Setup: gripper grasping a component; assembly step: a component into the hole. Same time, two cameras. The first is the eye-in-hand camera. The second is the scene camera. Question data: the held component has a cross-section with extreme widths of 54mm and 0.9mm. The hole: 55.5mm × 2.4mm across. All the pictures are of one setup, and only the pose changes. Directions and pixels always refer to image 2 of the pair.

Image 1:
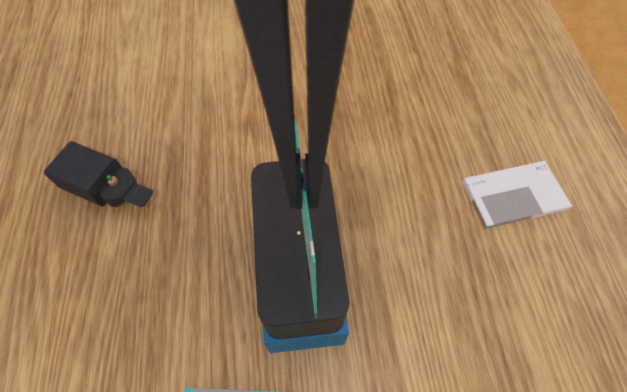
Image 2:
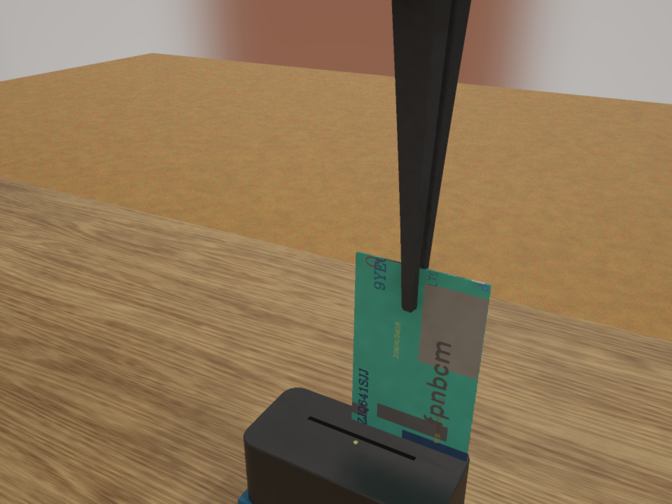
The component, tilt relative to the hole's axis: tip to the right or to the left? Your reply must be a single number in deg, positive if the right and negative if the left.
-1

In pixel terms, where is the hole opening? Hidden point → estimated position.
[359, 437]

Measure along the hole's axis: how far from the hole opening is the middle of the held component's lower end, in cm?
1.01 cm

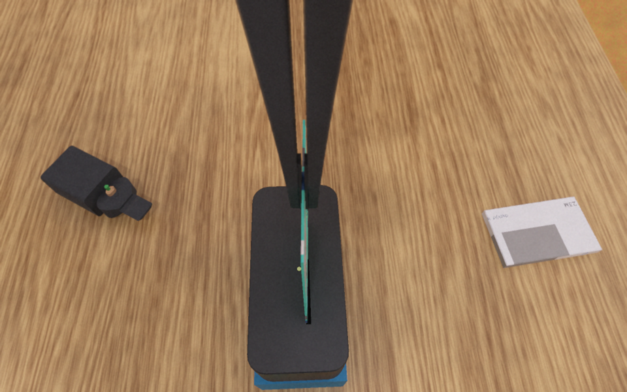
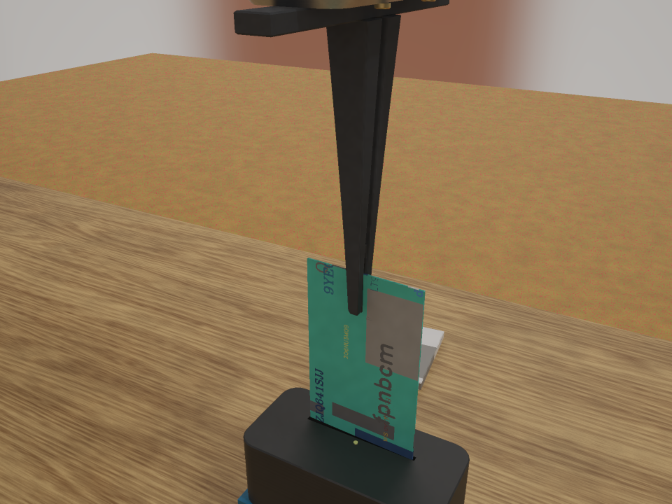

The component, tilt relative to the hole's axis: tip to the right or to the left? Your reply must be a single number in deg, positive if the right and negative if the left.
0

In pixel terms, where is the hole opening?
[359, 437]

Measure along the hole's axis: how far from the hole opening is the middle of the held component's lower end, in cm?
0.01 cm

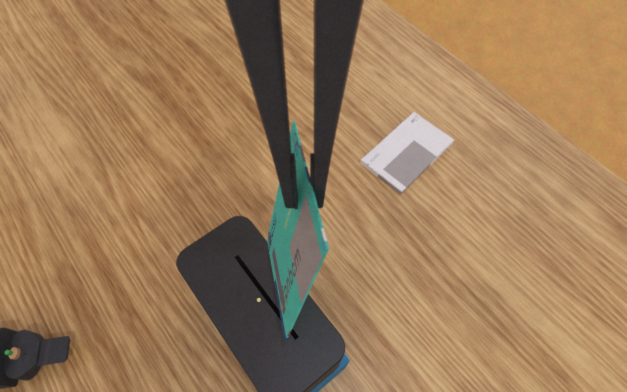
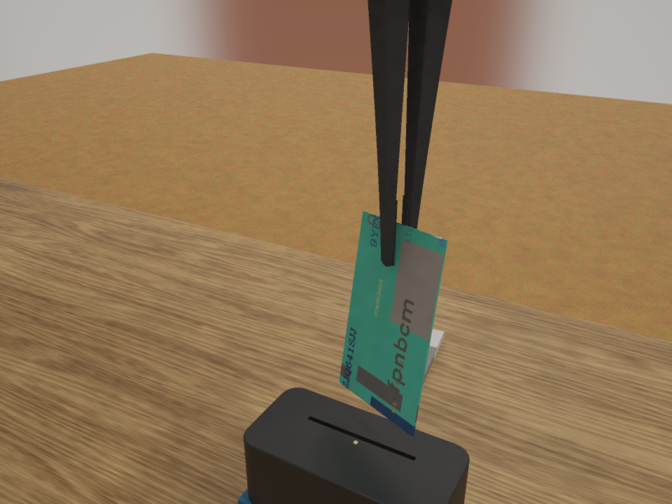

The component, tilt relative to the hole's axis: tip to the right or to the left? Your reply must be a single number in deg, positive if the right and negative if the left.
-6

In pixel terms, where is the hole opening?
[359, 437]

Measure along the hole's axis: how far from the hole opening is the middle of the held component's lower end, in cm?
1.52 cm

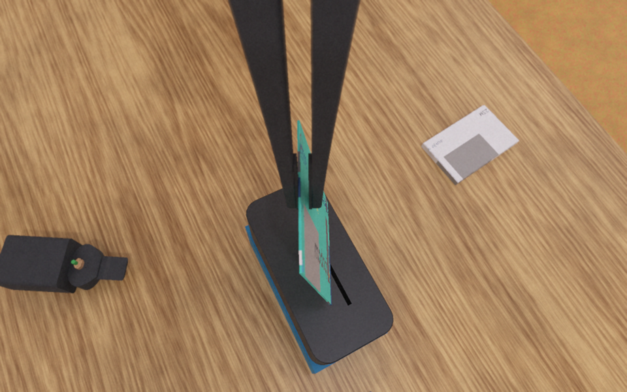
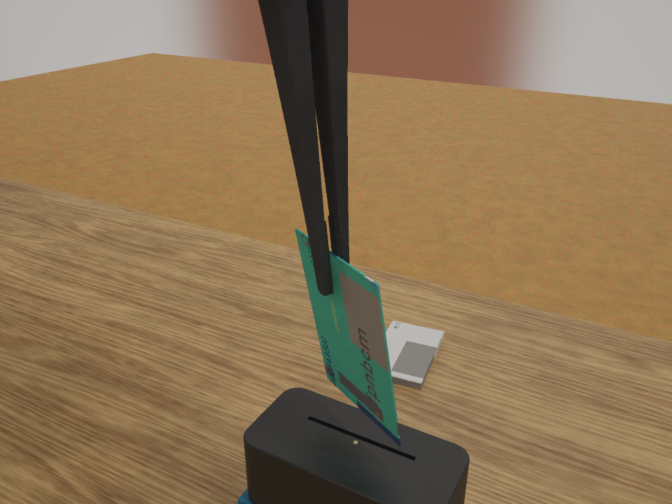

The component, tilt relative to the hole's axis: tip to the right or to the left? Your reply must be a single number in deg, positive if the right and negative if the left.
+8

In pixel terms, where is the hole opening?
[359, 437]

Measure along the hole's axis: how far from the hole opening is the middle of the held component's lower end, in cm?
1.63 cm

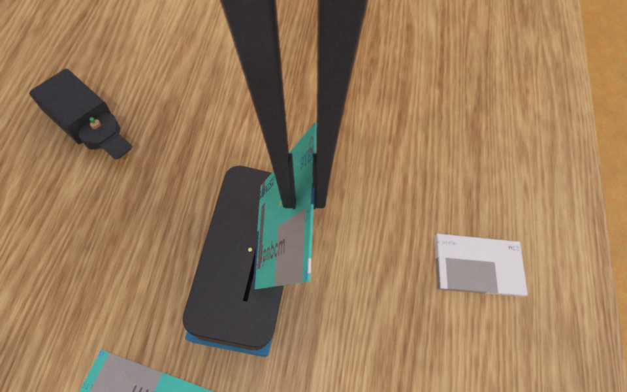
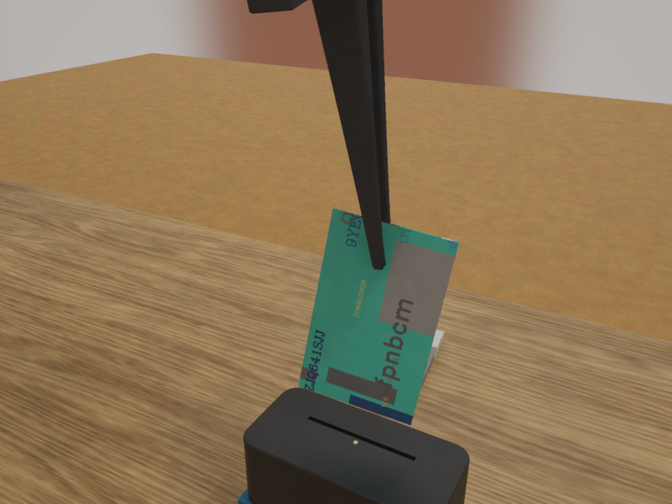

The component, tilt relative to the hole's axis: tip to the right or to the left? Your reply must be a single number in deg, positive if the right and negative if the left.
-10

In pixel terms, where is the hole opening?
[359, 437]

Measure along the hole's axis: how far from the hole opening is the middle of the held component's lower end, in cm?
1.85 cm
